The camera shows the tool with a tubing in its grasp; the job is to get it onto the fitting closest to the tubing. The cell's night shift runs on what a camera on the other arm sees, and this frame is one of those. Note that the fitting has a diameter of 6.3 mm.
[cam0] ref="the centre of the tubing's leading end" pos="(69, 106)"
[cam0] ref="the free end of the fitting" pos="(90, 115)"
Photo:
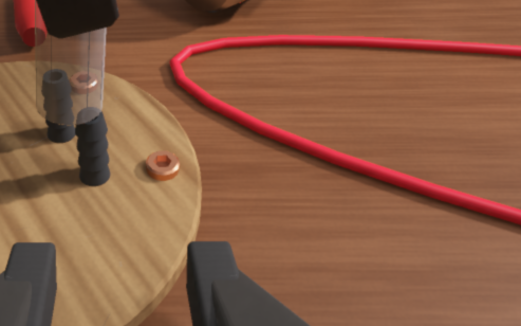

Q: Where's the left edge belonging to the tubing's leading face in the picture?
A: (36, 106)

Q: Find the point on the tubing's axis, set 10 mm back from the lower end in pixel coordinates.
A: (70, 59)

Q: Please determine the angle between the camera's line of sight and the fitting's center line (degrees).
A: 49°

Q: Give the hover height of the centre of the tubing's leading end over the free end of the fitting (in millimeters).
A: 2.9 mm

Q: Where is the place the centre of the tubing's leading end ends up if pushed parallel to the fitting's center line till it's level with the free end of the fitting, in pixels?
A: (70, 118)

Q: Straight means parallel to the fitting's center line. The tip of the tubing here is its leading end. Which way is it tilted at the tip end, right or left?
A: left

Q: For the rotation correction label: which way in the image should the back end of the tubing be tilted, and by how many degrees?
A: Left, 6°

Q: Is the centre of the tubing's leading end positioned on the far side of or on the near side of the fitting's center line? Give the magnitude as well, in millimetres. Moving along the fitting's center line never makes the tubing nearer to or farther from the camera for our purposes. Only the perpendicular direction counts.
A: near side, 0.2 mm

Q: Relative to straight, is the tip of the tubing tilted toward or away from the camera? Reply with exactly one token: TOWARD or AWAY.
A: TOWARD
